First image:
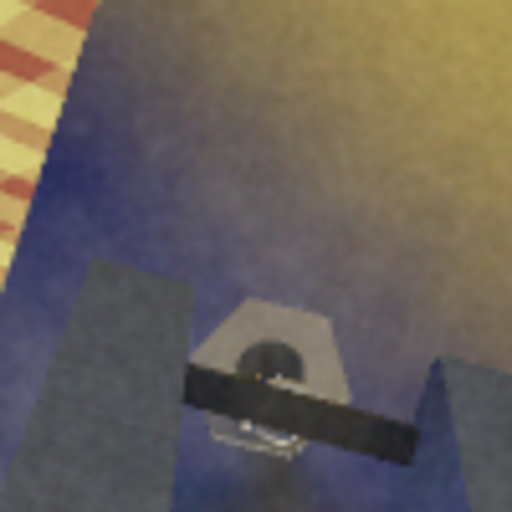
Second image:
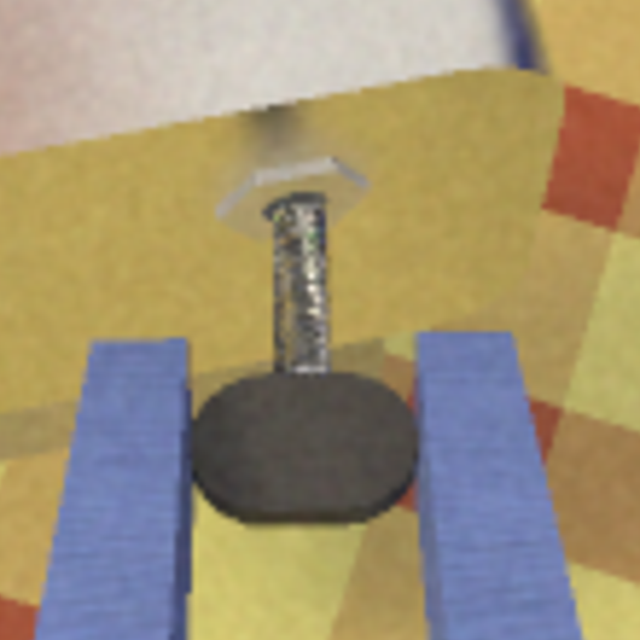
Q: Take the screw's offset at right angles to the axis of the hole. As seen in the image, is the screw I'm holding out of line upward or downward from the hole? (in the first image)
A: downward
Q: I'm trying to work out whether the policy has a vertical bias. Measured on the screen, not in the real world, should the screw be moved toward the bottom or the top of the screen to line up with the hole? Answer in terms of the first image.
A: Top
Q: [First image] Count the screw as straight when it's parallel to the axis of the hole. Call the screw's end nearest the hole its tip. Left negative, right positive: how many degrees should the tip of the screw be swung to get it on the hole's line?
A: 7°
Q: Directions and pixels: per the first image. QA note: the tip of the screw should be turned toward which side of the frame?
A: Right
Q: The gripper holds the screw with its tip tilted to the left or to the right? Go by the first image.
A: The tip is tilted to the left.
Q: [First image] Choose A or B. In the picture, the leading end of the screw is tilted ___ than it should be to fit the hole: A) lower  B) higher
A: B
